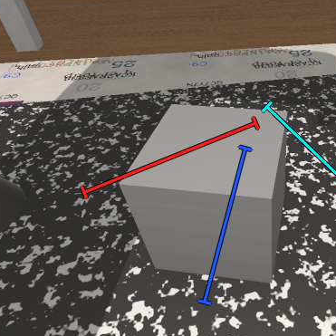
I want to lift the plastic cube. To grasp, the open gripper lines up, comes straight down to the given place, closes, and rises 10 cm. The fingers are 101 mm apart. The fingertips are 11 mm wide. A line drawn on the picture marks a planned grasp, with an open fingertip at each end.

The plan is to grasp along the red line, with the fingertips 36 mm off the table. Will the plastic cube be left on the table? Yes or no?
Yes
